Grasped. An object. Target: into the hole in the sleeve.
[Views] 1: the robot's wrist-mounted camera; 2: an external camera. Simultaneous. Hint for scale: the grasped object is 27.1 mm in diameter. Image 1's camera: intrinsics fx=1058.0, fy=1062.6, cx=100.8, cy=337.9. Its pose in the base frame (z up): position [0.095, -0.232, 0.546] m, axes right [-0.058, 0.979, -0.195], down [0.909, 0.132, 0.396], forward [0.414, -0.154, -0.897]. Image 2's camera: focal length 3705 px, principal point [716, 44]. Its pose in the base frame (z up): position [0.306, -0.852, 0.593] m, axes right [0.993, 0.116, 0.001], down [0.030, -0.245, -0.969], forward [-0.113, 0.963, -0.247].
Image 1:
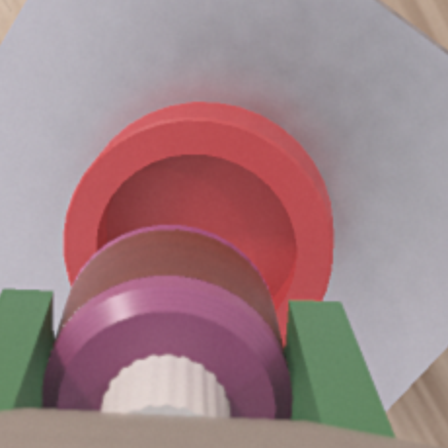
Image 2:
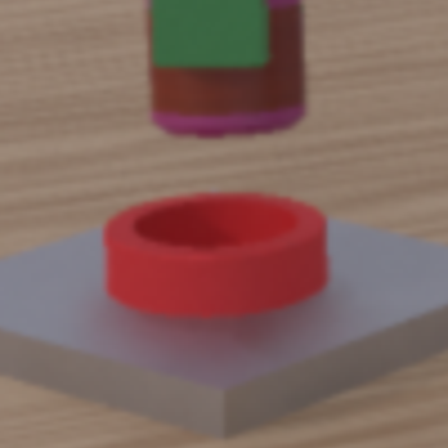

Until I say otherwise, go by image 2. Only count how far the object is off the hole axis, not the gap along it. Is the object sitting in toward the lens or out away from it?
in
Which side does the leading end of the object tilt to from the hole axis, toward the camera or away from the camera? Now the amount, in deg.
Toward, 7°
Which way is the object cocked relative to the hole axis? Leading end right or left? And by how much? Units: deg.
Right, 1°
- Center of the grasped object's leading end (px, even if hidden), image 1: [169, 321]
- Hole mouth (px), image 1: [194, 253]
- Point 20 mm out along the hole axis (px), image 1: [176, 305]
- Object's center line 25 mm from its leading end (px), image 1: [165, 404]
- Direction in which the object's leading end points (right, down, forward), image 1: [0.07, -0.37, 0.93]
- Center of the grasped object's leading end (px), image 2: [229, 127]
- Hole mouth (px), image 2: [215, 223]
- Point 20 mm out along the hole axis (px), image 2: [211, 113]
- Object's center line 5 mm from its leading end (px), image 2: [228, 99]
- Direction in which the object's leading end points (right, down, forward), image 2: [0.03, 0.99, 0.13]
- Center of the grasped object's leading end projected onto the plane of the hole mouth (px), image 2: [233, 225]
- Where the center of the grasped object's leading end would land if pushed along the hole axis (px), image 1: [186, 274]
